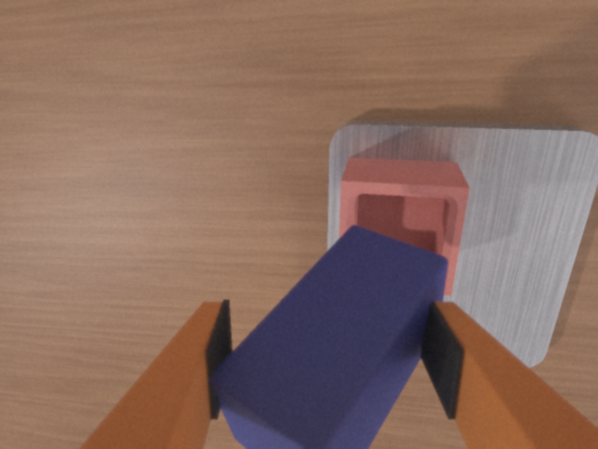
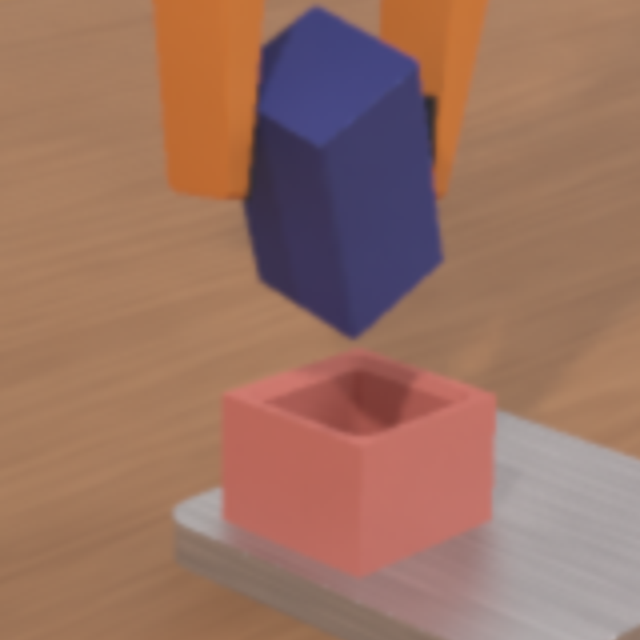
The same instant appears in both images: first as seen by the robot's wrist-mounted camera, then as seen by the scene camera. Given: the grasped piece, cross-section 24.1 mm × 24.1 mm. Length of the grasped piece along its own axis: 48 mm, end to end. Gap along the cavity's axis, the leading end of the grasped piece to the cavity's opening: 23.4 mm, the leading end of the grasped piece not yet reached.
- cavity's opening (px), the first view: (398, 240)
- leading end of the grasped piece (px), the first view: (395, 276)
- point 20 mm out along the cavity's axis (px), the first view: (399, 276)
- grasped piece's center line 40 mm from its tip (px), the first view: (295, 410)
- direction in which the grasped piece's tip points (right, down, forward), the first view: [0.60, -0.56, 0.58]
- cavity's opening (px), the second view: (360, 394)
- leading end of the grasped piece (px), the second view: (351, 269)
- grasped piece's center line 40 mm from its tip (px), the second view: (323, 107)
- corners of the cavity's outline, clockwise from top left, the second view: (255, 393), (359, 358), (464, 394), (361, 433)
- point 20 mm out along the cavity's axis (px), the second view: (362, 288)
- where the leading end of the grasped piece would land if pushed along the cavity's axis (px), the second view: (348, 393)
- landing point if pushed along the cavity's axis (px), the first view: (394, 234)
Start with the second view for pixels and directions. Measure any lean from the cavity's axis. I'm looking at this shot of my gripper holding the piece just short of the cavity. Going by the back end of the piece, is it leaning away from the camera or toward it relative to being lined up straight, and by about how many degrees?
Toward the camera, 29.9°
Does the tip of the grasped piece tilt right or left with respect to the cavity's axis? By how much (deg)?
right, 7.0°
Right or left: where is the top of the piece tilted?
left
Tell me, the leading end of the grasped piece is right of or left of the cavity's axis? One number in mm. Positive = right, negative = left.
-2
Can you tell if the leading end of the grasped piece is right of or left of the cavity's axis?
left
